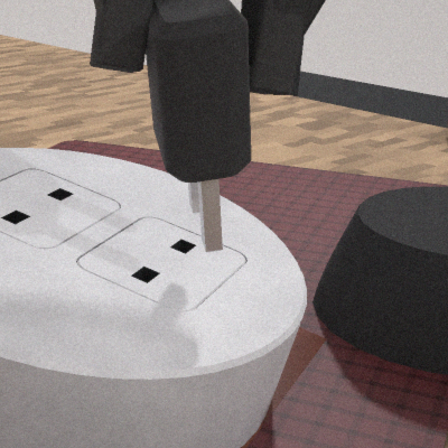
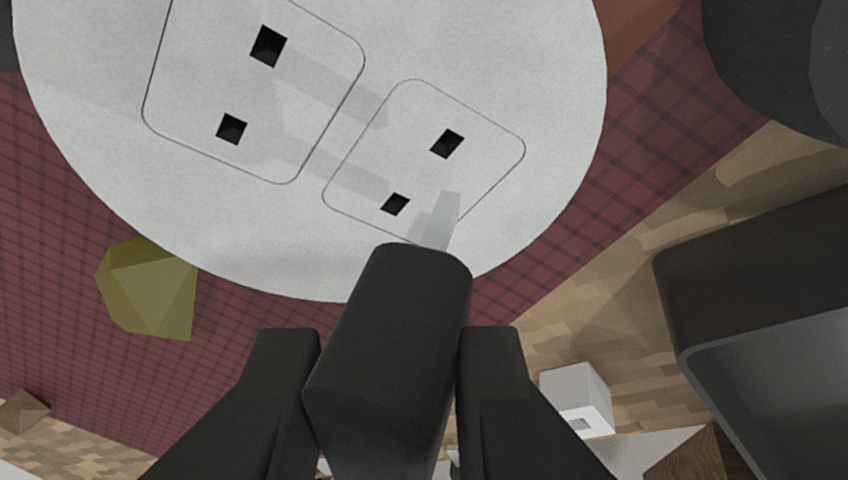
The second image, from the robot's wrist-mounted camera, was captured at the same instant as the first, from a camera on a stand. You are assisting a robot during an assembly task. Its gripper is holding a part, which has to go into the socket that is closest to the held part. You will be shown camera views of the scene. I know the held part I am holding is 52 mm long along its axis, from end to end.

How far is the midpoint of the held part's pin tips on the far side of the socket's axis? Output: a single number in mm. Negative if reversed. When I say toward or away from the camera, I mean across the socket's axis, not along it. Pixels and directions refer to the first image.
-4.5

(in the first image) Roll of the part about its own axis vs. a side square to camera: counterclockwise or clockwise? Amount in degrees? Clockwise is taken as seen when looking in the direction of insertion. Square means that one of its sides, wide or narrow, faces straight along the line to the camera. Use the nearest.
7 degrees counterclockwise

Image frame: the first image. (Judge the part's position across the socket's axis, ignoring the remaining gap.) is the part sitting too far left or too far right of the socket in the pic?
too far right

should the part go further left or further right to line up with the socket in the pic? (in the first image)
further left

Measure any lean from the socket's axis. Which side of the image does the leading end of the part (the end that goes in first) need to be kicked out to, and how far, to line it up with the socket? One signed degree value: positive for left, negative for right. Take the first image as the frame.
17°

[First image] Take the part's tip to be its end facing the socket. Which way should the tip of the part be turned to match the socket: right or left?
Left

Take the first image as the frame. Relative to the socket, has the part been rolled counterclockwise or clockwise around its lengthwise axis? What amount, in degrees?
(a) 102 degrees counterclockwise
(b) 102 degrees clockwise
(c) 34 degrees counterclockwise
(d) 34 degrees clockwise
c

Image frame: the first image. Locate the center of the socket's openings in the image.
[165, 259]

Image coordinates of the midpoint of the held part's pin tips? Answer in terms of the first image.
[205, 226]

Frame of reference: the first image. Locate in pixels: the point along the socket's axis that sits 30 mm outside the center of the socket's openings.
[191, 150]

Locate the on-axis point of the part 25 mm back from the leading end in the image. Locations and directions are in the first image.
[198, 127]

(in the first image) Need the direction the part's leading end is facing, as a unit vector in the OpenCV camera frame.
[0.13, 0.78, 0.61]

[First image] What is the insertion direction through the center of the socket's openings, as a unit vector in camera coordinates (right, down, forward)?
[-0.17, 0.77, 0.61]

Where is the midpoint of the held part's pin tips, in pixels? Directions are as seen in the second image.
[449, 237]

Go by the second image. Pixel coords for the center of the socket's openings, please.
[419, 176]

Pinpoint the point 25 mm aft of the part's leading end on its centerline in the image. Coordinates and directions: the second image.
[415, 328]

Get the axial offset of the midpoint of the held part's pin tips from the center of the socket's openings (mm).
13.8

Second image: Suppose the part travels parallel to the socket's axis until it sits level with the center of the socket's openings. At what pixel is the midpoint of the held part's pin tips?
[446, 195]

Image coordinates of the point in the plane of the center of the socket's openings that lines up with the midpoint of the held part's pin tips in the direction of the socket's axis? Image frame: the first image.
[192, 274]
